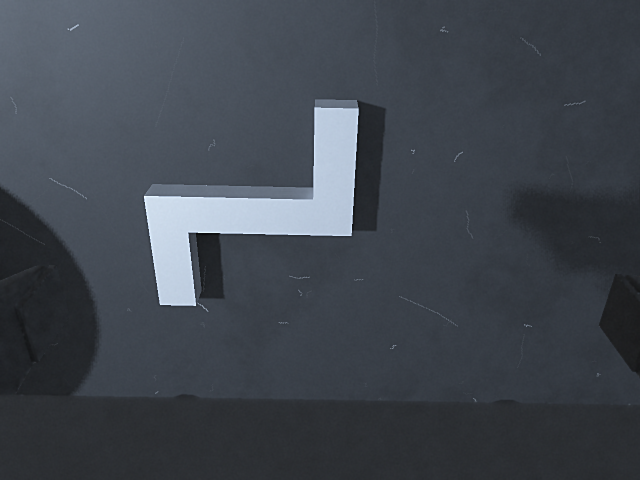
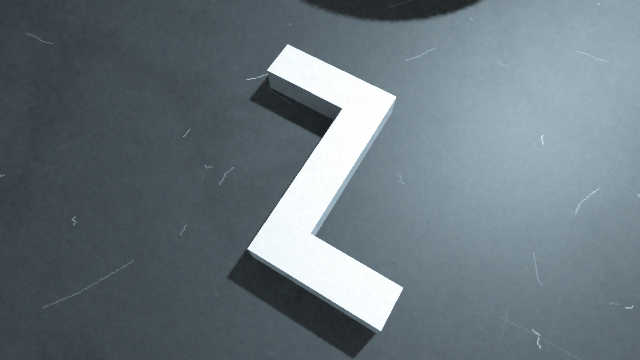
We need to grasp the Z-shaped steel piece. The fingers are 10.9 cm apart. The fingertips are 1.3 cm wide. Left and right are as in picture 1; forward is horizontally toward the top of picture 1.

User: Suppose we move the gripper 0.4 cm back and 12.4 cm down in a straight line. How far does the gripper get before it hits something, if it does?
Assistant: All the way
